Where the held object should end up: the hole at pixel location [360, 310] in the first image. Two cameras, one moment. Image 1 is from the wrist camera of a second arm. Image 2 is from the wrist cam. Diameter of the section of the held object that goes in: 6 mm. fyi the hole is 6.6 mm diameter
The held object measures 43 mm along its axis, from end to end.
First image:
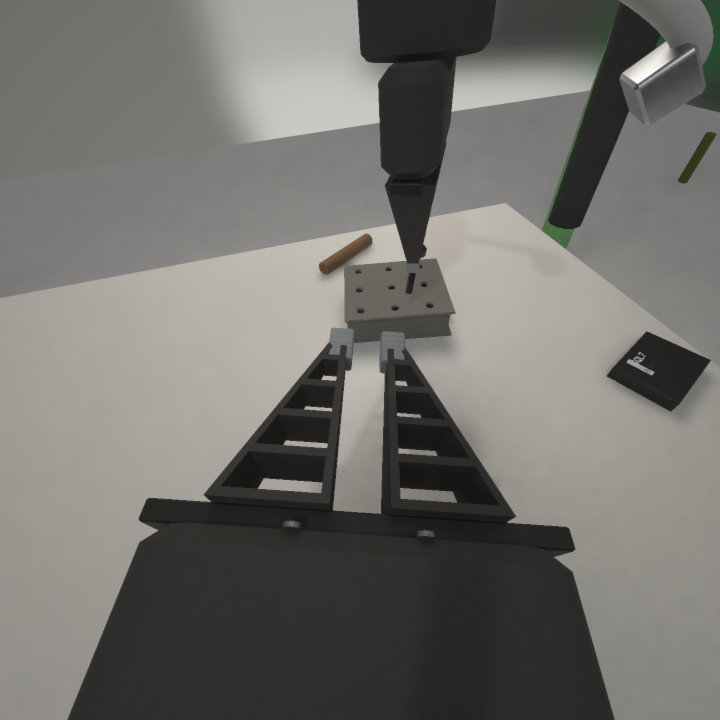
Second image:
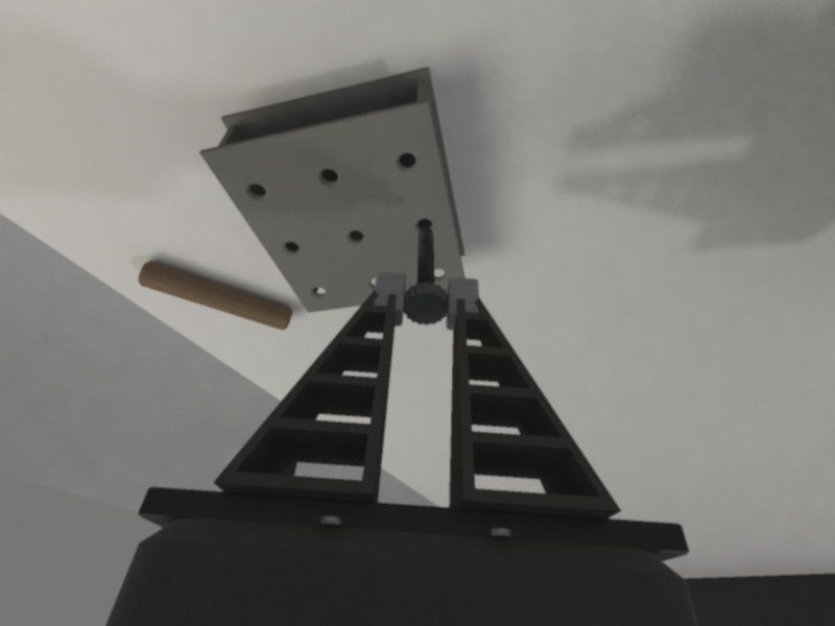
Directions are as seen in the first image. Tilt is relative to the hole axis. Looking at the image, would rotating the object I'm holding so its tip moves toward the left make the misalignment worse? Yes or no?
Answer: Yes
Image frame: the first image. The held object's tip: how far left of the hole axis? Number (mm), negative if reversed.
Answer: -42.6
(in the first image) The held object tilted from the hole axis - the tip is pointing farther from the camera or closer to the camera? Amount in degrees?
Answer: Farther, 1°
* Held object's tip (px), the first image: (408,292)
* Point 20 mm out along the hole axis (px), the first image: (359,292)
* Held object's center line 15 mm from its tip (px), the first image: (411,277)
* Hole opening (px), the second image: (438,275)
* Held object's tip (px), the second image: (425,233)
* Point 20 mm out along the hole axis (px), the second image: (438,306)
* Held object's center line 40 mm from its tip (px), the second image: (425,303)
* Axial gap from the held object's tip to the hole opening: 18.1 mm
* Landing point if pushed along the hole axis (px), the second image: (426,204)
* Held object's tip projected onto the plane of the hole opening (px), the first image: (407,308)
